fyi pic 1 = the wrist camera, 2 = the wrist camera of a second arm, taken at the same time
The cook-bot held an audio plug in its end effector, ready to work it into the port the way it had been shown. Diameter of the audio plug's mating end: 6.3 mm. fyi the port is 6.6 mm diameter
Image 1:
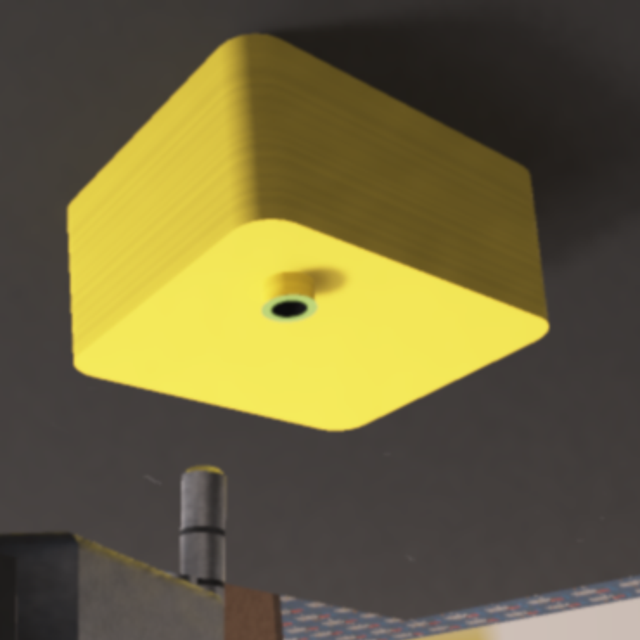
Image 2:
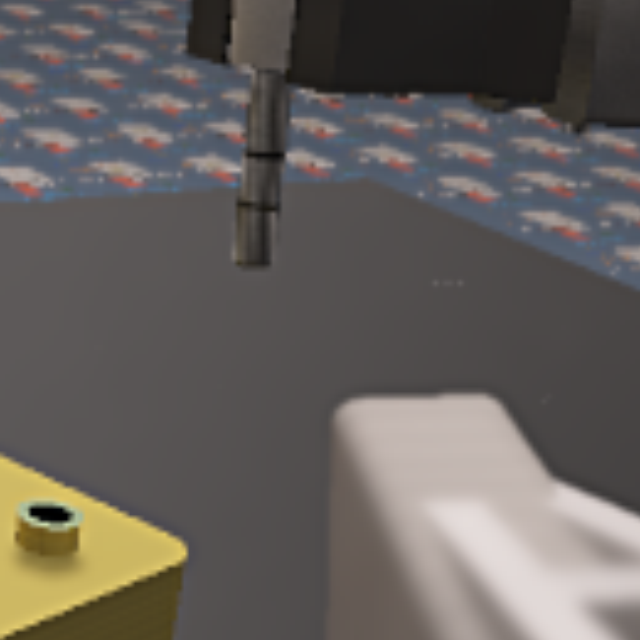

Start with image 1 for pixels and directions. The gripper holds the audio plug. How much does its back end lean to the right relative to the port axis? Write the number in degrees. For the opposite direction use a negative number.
-5
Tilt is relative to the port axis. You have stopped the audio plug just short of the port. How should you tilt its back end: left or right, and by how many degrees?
Right, 5°
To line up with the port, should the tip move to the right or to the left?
Right
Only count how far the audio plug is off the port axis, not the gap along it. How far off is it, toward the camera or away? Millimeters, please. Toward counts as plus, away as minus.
+25 mm
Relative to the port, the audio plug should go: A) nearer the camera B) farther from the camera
B
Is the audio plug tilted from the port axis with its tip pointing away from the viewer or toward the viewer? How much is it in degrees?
Toward, 3 deg
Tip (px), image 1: (204, 470)
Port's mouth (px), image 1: (289, 308)
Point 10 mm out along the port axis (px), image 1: (293, 362)
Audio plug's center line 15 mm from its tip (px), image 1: (202, 571)
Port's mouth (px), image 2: (50, 514)
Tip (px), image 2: (252, 265)
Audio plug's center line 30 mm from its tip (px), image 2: (273, 64)
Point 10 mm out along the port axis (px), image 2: (58, 451)
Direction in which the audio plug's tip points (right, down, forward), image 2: [-0.07, 0.97, 0.21]
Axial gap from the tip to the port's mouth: 0.037 m
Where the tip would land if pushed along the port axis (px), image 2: (215, 495)
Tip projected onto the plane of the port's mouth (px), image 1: (189, 237)
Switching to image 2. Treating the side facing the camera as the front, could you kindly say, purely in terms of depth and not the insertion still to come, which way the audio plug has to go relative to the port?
Toward the front
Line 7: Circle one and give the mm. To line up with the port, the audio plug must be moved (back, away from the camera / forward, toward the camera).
Forward, toward the camera, 17 mm
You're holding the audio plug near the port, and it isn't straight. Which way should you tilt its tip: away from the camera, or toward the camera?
away
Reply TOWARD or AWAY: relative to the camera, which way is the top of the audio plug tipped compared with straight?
AWAY
